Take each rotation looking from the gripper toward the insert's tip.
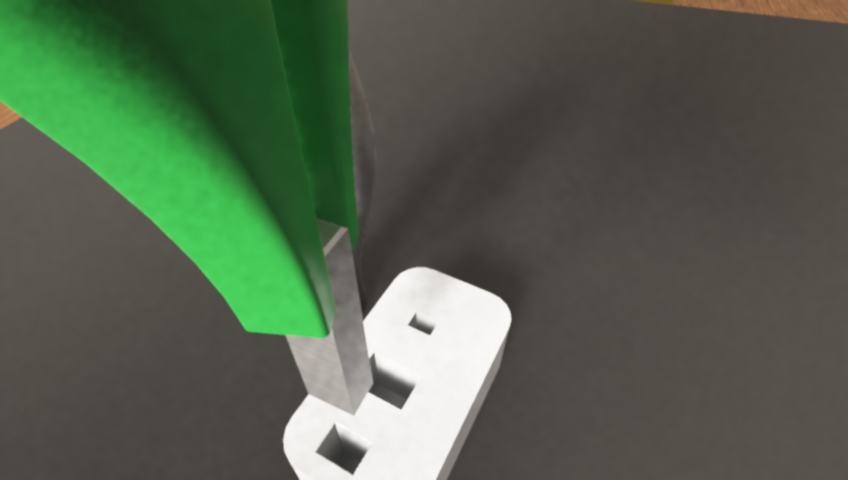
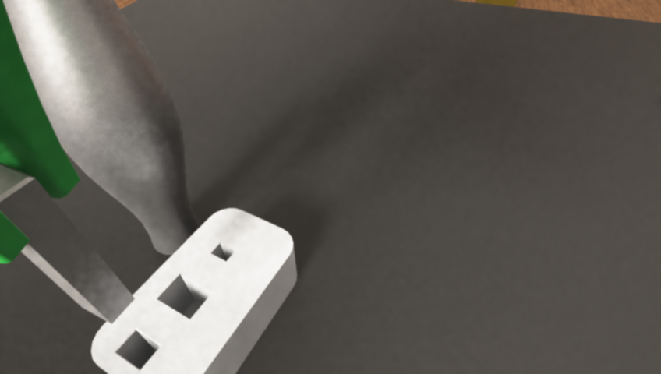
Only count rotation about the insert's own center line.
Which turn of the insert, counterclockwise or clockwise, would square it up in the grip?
counterclockwise
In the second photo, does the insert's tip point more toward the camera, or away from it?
away
